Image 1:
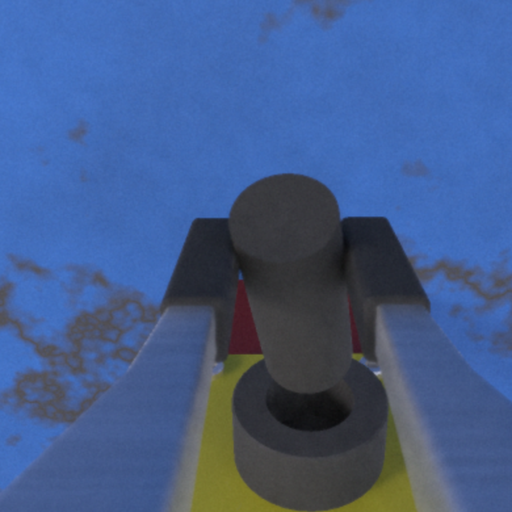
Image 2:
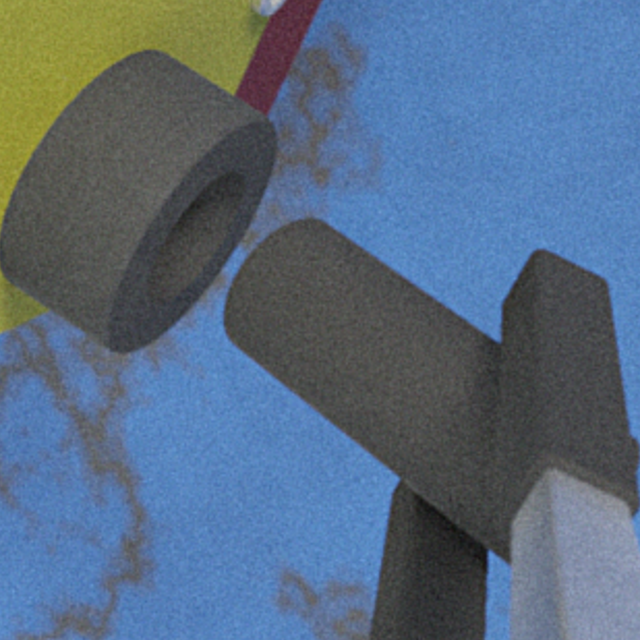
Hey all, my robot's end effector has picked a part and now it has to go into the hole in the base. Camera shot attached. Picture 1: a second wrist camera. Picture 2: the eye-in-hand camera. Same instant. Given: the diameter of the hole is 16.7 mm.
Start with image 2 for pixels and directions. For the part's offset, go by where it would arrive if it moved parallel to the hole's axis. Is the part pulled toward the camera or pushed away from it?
pushed
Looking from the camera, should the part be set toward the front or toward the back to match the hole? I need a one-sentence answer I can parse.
It should be set toward the front.
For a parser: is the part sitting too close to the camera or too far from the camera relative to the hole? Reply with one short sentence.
It is too far from the camera.
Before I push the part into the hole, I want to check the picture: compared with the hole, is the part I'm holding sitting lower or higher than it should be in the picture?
higher
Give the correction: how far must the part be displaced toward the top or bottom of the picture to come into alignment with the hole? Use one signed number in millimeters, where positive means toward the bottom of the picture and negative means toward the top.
+0.8 mm
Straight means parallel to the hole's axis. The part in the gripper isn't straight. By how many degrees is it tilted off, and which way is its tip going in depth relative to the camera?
21°, tip away from the camera
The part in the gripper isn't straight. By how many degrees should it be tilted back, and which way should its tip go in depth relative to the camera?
21°, tip toward the camera
